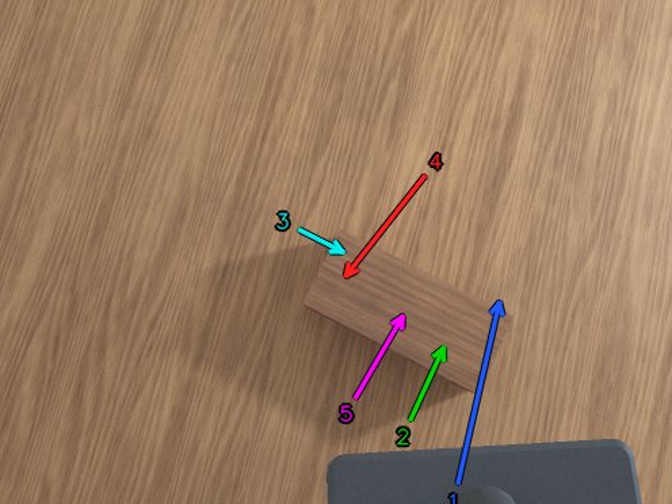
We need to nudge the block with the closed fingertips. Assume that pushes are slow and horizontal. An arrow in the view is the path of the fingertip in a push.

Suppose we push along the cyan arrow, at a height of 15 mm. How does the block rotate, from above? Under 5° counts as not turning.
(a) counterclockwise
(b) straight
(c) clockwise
b
